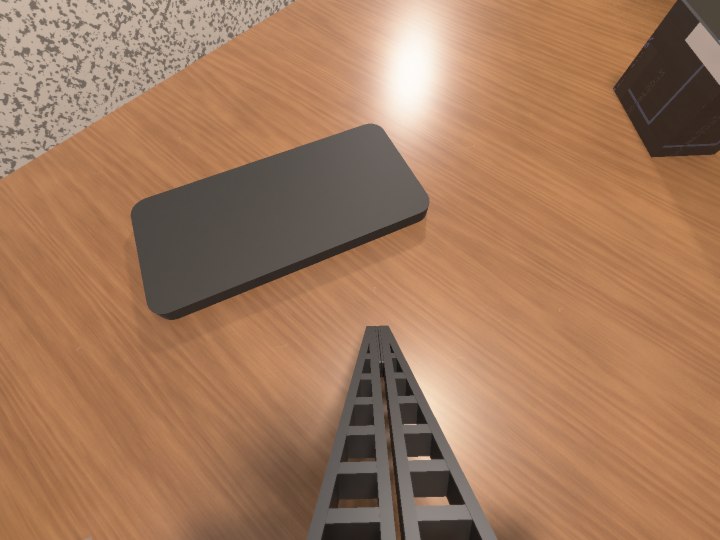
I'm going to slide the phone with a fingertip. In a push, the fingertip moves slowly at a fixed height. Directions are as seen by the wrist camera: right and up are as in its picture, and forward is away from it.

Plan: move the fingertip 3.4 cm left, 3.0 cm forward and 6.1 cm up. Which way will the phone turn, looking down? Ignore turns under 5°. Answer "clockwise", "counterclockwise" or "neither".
counterclockwise

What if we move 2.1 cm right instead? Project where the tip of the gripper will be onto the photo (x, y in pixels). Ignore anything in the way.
(421, 332)

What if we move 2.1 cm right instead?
(421, 332)

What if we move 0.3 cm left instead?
(370, 332)
